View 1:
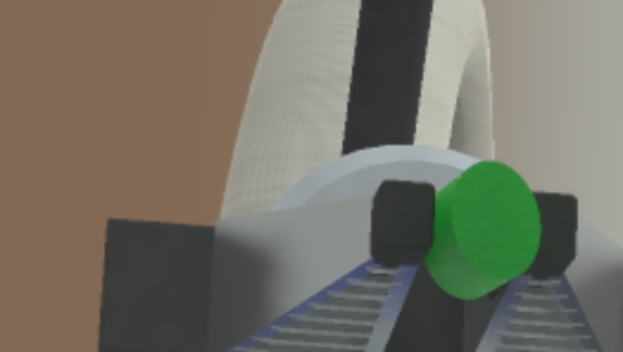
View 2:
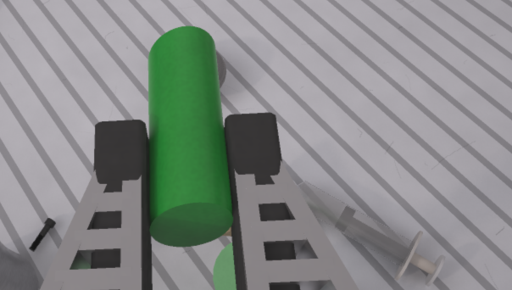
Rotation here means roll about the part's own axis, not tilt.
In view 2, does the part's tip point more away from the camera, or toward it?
Away
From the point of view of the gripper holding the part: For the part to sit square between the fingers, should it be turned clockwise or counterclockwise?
Counterclockwise
